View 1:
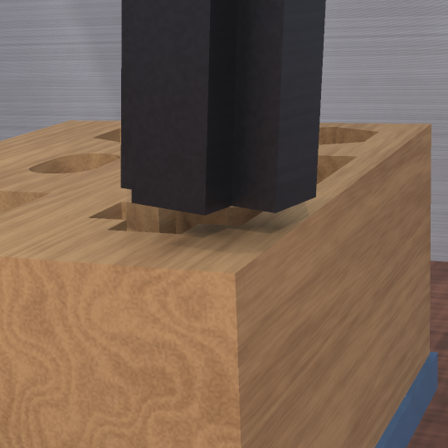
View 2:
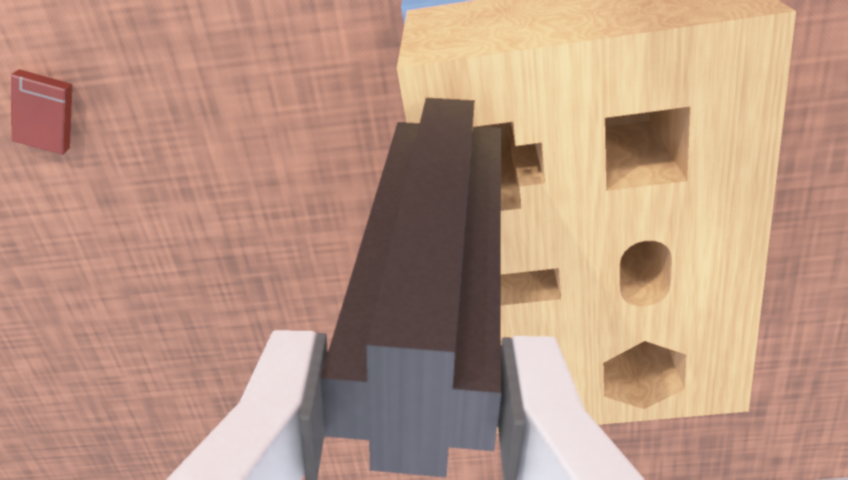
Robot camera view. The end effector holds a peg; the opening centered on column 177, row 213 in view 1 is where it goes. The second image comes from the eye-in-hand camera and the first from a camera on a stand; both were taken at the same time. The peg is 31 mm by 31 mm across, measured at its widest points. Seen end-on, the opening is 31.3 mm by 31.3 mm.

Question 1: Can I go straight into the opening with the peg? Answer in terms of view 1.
Not yet. Swing the peg's rear end 4° to the left, pivoting on its tip. Roll it 10° anticlockwise, as seen from its rear end. Shift the peg 7.3 mm to the left and 17.4 mm further from the camera. Then slide it straight in.

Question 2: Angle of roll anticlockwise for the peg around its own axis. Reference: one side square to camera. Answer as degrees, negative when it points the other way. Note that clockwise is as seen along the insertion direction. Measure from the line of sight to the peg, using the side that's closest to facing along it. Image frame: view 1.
-31
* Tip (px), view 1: (216, 192)
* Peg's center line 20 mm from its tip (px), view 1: (219, 78)
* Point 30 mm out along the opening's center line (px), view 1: (170, 56)
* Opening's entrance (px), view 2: (494, 169)
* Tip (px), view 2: (447, 146)
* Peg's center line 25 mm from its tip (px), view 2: (442, 185)
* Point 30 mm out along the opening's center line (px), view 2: (500, 216)
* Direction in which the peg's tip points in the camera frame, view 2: [0.09, -0.54, 0.84]
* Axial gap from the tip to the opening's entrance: 7.3 mm
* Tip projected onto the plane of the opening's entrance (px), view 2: (447, 137)
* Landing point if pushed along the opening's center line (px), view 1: (218, 232)

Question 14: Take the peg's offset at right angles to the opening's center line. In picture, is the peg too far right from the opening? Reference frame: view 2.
No

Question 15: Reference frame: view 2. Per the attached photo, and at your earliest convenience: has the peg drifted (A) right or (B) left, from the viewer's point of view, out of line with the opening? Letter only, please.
B
